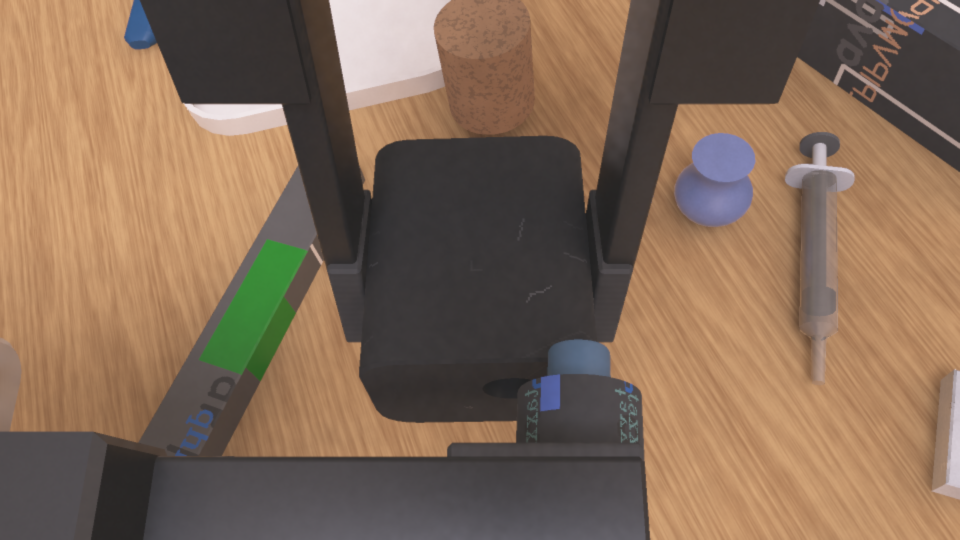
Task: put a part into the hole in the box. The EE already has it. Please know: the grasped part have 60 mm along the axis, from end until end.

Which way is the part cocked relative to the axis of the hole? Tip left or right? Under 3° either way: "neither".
right
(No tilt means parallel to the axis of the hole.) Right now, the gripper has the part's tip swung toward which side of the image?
Right
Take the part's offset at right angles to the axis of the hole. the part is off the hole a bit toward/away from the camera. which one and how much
toward, 16 mm
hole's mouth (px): (512, 388)
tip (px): (578, 351)
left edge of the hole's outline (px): (482, 389)
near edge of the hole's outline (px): (511, 378)
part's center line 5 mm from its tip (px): (579, 386)
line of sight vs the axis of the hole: 70.8°
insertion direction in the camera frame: [-0.01, -0.88, 0.48]
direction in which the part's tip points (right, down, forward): [0.06, -0.88, 0.47]
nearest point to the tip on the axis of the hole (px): (512, 392)
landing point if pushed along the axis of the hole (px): (578, 346)
